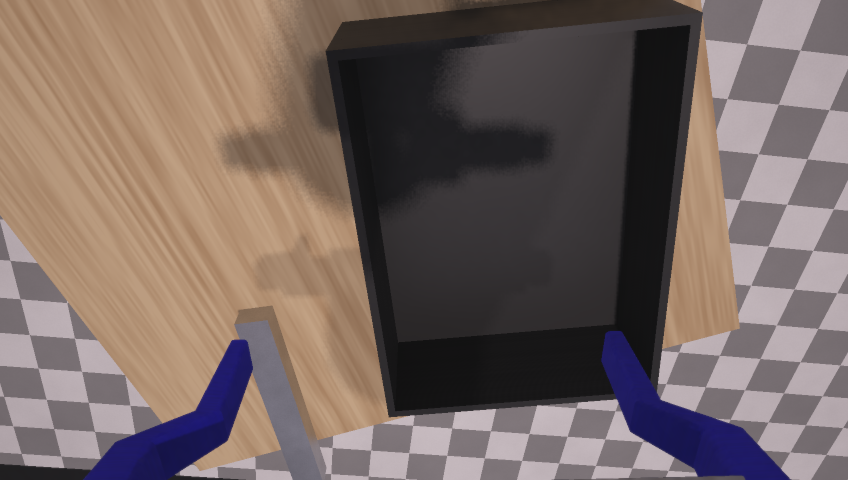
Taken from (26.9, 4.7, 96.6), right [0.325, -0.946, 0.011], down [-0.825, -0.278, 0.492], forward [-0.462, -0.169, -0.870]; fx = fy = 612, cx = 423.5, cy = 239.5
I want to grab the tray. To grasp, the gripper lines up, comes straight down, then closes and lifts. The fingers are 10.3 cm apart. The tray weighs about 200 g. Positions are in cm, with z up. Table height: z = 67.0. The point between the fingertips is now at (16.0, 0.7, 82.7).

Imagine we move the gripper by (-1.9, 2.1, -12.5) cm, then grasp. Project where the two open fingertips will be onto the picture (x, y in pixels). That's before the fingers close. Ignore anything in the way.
(260, 202) and (475, 197)

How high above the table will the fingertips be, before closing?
3.1 cm

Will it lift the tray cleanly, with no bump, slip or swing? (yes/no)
yes

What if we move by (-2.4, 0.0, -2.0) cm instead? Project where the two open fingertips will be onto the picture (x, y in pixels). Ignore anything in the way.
(250, 370) and (554, 363)

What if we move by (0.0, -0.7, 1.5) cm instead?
(264, 397) and (641, 389)

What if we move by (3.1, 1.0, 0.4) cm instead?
(233, 266) and (629, 257)

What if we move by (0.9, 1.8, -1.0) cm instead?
(204, 295) and (554, 287)

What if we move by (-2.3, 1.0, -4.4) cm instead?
(239, 317) and (518, 311)

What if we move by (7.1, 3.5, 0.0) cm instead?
(160, 90) and (610, 79)

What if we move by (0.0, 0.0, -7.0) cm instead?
(292, 238) and (555, 232)

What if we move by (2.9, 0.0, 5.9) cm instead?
(206, 447) and (760, 434)
